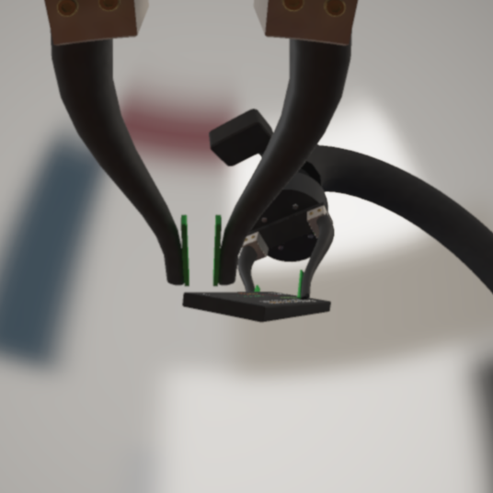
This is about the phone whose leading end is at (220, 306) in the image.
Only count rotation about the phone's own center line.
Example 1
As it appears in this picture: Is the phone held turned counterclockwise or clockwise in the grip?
Clockwise
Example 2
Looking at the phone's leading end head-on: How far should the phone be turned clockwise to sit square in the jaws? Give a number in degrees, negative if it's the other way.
-26
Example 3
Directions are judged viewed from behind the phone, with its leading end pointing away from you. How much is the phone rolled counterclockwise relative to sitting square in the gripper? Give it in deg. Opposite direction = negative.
26
